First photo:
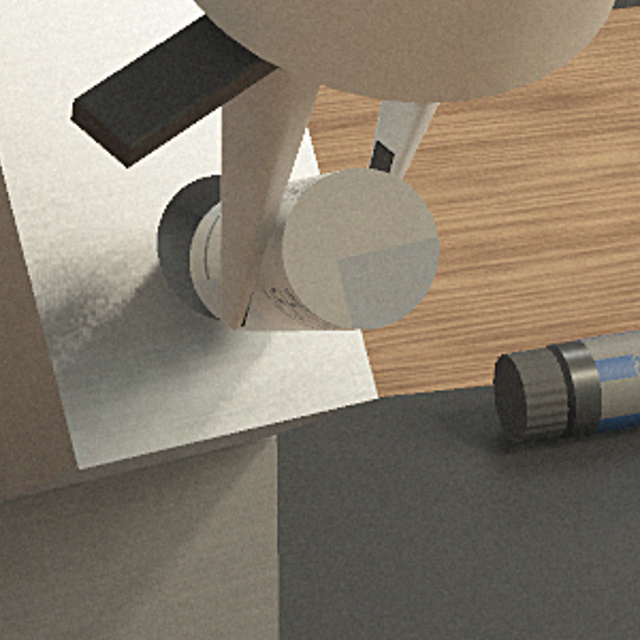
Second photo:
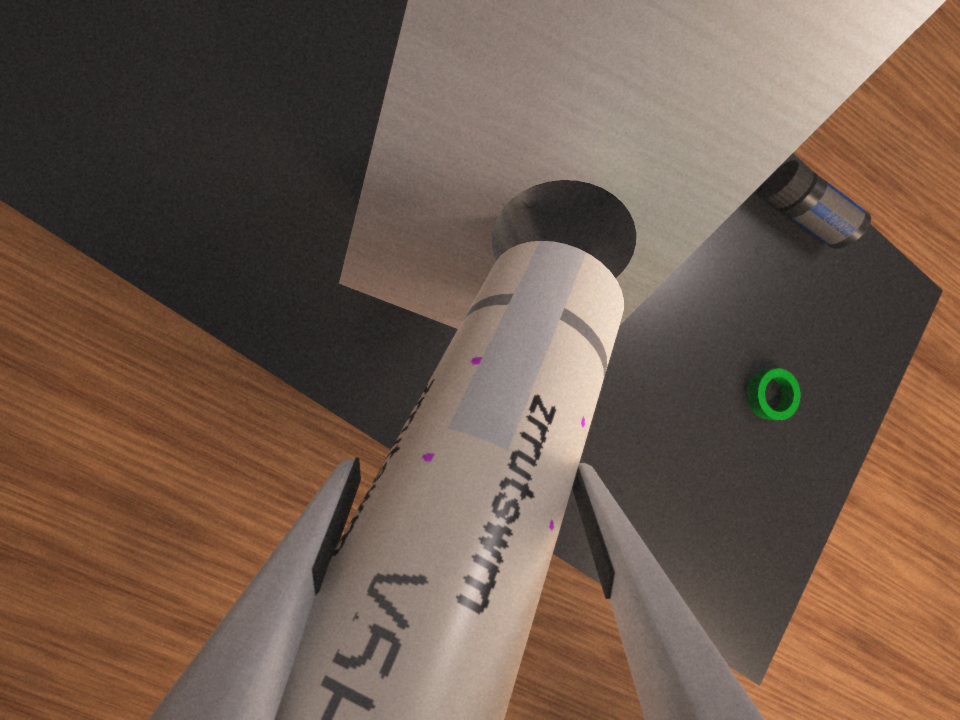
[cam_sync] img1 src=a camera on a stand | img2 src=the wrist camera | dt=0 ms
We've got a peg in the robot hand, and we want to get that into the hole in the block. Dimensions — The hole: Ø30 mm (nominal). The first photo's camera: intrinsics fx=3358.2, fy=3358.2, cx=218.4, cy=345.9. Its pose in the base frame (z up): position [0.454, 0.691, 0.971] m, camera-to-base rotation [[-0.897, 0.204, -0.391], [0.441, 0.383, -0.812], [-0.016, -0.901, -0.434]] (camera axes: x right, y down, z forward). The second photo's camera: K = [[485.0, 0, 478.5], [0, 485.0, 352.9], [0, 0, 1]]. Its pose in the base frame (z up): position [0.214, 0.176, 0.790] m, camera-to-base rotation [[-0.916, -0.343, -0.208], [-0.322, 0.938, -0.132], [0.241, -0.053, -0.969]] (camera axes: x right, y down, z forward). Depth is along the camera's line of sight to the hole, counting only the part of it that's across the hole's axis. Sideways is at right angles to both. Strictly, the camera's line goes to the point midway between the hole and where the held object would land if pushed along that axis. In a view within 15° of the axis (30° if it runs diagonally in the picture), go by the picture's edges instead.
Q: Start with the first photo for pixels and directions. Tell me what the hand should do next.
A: Swing the peg's back end 4° up in the image and 13° away from the camera, pivoting on its tip. Move the peg 5.3 mm up in the image. Then guide it straight in.
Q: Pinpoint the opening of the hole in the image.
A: (226, 247)
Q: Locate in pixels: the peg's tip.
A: (259, 260)
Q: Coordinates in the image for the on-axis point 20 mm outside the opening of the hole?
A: (263, 228)
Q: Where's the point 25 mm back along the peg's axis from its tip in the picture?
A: (286, 257)
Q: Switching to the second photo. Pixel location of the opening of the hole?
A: (562, 244)
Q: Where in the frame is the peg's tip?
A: (554, 297)
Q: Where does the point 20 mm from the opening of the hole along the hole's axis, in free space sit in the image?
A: (558, 311)
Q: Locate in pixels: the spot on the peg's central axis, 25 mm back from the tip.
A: (514, 392)
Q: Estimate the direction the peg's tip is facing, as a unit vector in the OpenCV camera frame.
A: [0.37, -0.74, 0.57]
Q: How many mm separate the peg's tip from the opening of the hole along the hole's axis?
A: 10.7 mm
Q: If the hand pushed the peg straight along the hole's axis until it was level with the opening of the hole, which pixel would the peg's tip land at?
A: (556, 264)
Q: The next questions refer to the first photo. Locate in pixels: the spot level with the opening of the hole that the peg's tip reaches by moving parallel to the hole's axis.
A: (239, 270)
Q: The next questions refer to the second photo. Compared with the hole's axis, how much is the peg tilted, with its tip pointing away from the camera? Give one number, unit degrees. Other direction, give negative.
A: -1
